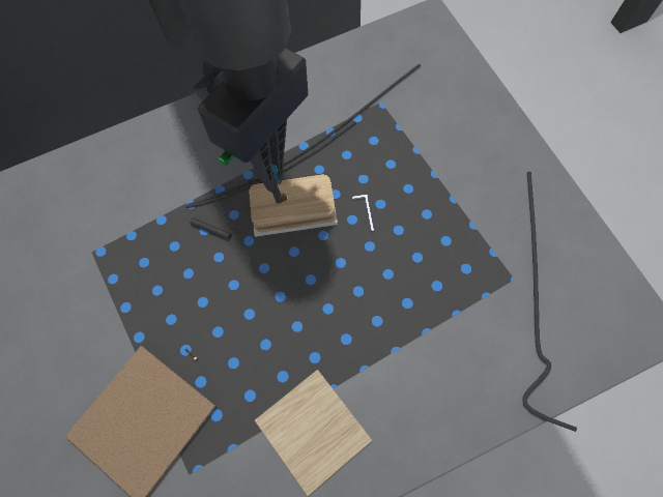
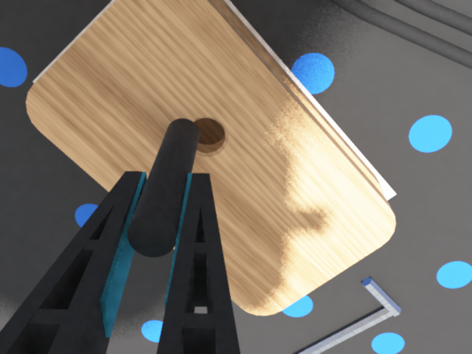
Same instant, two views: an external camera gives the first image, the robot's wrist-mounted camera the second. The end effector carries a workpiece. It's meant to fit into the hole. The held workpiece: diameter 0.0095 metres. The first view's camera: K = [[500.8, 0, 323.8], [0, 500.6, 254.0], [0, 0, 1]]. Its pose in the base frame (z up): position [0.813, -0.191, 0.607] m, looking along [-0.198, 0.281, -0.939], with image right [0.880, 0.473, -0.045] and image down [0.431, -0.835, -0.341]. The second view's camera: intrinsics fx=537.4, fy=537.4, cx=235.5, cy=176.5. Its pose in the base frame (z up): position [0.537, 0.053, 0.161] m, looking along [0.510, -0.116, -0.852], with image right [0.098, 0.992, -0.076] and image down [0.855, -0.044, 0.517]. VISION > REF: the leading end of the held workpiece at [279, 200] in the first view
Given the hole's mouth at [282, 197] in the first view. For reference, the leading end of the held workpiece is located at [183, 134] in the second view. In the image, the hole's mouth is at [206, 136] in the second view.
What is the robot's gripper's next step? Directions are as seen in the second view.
Swing the workpiece's rear end 4 degrees further from the camera, pivoting on its leading end. Move the workpiece 6.6 mm to the right. Then push it straight in.

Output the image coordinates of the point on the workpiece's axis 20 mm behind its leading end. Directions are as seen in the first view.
[276, 191]

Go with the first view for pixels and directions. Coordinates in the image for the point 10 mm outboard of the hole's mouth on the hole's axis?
[281, 193]

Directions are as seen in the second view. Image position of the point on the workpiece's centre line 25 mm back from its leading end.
[172, 168]

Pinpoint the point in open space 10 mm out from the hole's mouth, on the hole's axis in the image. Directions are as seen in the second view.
[203, 151]

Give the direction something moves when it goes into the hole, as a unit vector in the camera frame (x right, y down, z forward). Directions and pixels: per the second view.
[0.01, -0.47, 0.88]

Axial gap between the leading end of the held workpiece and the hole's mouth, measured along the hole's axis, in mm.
0.5 mm

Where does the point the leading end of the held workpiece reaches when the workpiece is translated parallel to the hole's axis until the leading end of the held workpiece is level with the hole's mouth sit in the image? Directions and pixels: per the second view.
[183, 133]

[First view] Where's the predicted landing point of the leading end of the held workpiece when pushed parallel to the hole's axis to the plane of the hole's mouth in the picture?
[279, 200]

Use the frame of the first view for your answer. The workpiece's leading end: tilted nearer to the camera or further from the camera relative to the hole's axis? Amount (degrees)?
3 degrees nearer

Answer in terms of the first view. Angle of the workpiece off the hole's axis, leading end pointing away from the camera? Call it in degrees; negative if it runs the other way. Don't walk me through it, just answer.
-3
